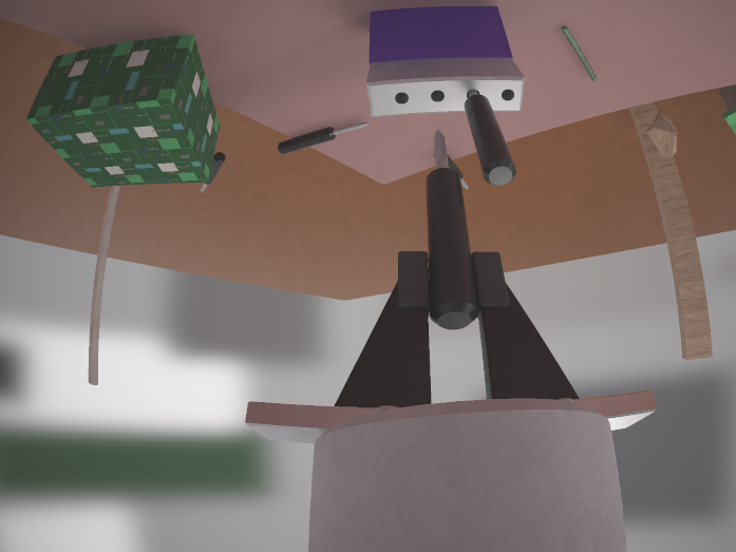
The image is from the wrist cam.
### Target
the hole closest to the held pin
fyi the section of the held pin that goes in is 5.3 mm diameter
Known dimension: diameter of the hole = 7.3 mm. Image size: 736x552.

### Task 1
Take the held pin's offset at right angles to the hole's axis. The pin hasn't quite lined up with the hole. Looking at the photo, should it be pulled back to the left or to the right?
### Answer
It should be pulled back to the right.
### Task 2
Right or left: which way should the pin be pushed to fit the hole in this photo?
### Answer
It should be pushed to the right.
